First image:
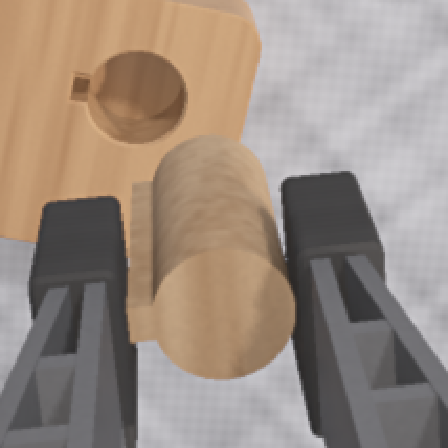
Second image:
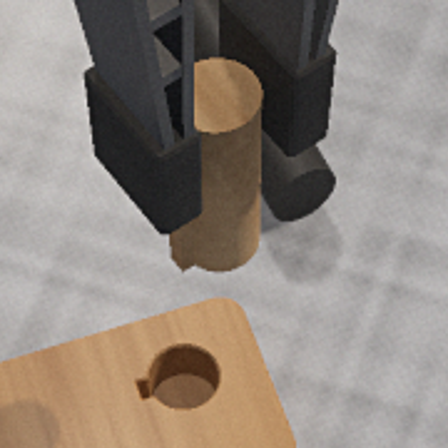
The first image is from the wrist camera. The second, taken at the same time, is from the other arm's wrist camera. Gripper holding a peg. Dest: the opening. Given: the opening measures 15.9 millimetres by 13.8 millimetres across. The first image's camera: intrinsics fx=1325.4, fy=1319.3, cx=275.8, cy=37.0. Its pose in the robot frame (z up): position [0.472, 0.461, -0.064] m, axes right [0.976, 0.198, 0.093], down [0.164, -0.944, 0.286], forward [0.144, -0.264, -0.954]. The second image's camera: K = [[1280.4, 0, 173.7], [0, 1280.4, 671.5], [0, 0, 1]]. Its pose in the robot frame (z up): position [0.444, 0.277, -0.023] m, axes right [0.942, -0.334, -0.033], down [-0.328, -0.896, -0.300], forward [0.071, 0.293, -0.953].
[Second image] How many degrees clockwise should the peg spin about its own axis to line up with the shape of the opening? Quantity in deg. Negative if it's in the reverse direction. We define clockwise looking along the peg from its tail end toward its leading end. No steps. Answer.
+17
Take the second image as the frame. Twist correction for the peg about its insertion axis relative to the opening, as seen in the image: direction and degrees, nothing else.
clockwise 17°
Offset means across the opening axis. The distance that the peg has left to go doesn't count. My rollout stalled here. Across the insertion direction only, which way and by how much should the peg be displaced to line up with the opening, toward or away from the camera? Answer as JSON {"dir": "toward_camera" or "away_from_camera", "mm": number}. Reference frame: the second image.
{"dir": "toward_camera", "mm": 5.2}
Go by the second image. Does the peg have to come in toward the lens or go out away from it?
in
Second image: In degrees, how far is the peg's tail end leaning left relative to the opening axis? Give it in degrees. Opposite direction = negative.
+1
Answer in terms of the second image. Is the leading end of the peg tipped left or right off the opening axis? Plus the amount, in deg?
right, 1°
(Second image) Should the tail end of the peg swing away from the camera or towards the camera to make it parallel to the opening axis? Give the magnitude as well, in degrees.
towards, 1°
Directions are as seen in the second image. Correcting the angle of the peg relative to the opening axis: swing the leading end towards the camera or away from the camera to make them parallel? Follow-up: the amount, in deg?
away, 1°
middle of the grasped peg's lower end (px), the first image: (209, 189)
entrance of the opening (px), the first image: (136, 99)
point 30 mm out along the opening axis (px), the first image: (134, 182)
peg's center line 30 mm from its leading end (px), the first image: (222, 305)
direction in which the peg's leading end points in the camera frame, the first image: [-0.09, -0.26, 0.96]
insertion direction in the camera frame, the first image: [-0.09, -0.29, 0.95]
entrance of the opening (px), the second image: (183, 376)
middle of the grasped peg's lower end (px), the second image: (219, 238)
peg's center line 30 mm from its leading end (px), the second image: (216, 105)
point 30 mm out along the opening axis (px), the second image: (178, 284)
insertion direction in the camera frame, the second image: [0.03, 0.30, 0.95]
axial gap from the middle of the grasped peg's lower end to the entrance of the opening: 35.1 mm
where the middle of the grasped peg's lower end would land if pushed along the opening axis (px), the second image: (219, 351)
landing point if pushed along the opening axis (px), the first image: (198, 90)
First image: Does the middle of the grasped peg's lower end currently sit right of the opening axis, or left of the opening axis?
right
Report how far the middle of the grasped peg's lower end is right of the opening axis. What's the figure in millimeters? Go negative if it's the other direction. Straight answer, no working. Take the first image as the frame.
+8.8
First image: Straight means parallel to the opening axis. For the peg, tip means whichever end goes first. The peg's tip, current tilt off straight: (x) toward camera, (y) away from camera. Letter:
y
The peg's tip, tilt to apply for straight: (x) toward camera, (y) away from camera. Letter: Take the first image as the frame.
x
